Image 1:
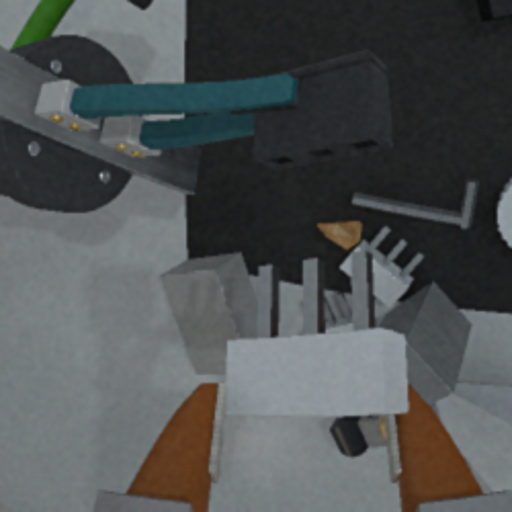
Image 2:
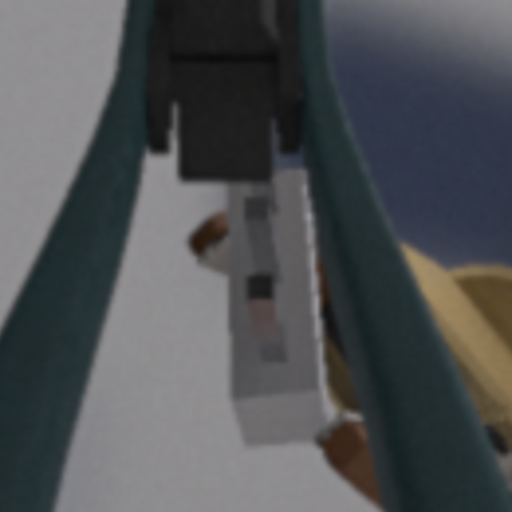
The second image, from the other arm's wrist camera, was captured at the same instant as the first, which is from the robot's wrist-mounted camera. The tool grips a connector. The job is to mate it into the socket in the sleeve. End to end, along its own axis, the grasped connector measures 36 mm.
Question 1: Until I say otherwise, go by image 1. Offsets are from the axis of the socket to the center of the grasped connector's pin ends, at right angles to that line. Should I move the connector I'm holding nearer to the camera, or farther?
I should move it farther.

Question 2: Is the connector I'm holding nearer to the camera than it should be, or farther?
It's nearer than it should be.

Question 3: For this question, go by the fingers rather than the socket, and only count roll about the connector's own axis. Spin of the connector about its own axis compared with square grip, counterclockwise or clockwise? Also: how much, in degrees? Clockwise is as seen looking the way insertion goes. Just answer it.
Counterclockwise, 30 degrees

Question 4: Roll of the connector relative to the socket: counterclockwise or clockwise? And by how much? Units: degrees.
Clockwise, 1 degree

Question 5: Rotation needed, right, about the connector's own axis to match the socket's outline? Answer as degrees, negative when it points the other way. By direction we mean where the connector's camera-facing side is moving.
-1

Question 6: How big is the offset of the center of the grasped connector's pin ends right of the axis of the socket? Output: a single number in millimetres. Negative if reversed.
-2

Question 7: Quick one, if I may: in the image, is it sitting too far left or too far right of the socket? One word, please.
left

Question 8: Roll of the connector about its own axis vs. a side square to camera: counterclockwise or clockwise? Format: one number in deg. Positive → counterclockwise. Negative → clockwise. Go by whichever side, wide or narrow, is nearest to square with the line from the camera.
29

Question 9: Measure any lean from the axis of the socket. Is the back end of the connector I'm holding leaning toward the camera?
Yes.

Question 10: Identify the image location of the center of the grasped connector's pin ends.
[313, 261]

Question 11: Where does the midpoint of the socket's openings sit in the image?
[321, 154]

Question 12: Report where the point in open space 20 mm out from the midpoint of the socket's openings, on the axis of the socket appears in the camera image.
[322, 233]

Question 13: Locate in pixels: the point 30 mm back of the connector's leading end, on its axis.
[314, 389]

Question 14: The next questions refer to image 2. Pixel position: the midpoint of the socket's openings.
[226, 73]

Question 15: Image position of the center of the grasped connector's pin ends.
[256, 207]

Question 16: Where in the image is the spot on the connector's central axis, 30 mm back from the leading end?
[277, 309]

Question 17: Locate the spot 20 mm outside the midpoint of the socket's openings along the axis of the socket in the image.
[227, 174]

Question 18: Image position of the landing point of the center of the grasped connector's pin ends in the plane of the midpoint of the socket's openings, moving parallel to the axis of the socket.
[259, 73]

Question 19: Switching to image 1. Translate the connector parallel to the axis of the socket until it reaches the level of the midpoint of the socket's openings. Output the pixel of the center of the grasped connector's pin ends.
[313, 150]
